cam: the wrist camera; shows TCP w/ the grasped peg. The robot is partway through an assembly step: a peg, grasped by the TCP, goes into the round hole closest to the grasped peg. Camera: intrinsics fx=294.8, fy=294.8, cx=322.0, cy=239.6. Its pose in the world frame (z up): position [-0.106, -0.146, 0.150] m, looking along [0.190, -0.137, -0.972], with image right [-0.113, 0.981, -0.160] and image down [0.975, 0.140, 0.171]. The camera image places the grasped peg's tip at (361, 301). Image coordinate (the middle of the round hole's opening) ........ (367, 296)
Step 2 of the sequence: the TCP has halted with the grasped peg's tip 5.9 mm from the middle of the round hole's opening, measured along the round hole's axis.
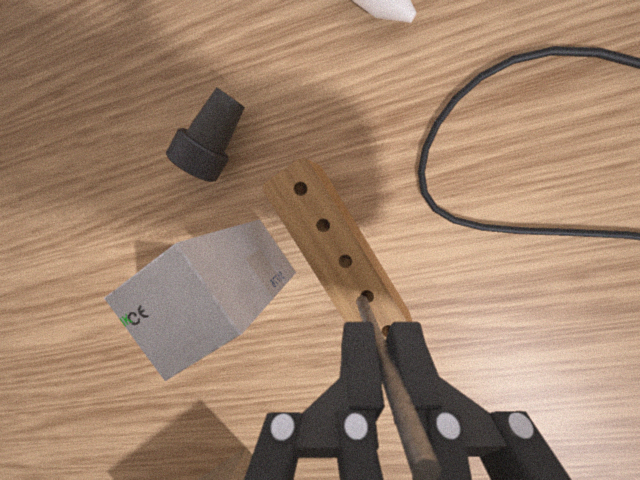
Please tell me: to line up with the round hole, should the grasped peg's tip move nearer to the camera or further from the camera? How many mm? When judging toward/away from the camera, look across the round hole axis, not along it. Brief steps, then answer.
Leading end at (361, 301), round hole at (367, 296)
Gap along the axis ≈ 5.9 mm
Pushed straight in, it lands at (362, 295)
Its miss has a component of 0.3 px nearer to the camera
Scale that way ≈ 2.28 px/mm
Offset = 0.3 / 2.28 = 0.1 mm
Answer: further, 0.1 mm
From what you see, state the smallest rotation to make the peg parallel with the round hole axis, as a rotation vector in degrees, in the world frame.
[10, 1, 0]
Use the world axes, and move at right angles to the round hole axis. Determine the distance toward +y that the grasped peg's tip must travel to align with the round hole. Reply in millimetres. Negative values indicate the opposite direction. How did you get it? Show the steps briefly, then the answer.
Move to the right ≈ 2.0 mm, along [-0.08, 1.00, 0.00]
Move further from the camera ≈ 0.1 mm, along [1.00, 0.08, 0.00]
y: 2.0 × 1.0 + 0.1 × 0.08 = 2.0 mm
Answer: 2.0
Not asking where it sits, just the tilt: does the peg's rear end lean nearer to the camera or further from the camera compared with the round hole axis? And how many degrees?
0°
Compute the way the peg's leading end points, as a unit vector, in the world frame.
[0.02, -0.17, -0.99]
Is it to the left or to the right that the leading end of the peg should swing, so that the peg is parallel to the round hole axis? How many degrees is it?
right, 10°
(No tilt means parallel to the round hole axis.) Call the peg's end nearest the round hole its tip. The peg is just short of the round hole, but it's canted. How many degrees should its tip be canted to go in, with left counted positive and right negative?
-10°
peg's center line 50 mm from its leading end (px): (392, 382)
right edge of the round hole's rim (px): (374, 297)
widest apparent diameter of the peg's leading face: 12 px
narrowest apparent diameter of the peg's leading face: 11 px
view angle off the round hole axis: 21°
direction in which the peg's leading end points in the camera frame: [-0.01, -0.17, 0.98]
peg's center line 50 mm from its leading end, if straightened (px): (355, 380)
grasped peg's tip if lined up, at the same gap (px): (366, 302)
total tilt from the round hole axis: 10°
